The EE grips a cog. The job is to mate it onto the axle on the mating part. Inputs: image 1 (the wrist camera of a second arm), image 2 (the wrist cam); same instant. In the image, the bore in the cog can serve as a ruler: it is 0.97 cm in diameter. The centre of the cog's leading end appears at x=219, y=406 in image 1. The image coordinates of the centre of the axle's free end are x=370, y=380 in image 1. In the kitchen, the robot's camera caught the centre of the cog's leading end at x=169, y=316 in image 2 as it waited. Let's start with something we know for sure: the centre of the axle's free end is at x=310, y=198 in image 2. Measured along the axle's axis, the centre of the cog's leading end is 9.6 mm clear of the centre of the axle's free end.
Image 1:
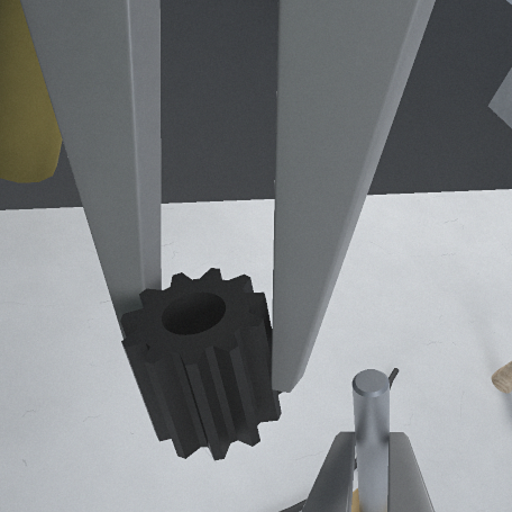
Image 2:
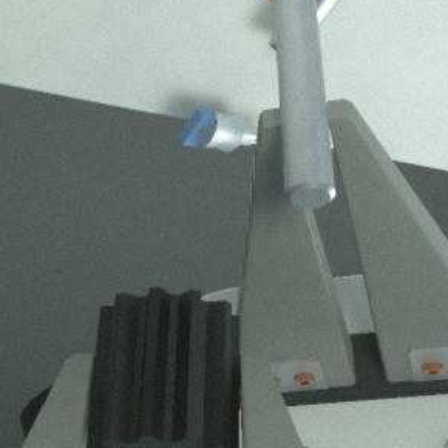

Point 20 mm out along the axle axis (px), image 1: x=367, y=304
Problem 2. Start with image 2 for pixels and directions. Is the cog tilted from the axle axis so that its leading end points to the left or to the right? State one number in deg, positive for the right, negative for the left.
2
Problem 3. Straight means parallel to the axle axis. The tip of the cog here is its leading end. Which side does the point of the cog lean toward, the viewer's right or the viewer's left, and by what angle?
The viewer's right, 2°
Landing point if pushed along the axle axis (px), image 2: x=171, y=260
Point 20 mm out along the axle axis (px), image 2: x=321, y=330
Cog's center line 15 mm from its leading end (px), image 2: x=164, y=413
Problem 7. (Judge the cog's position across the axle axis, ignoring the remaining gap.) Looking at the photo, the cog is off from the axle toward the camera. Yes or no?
No
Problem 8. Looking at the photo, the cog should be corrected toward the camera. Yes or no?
Yes
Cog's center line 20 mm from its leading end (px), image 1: x=195, y=319
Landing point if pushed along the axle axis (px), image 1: x=228, y=441
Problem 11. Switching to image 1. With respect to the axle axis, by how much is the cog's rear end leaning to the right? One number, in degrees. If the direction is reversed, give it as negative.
-1
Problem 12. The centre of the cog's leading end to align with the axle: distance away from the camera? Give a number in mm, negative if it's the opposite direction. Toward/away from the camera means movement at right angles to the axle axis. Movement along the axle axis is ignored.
9
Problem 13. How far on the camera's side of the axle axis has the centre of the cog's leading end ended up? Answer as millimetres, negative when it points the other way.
9
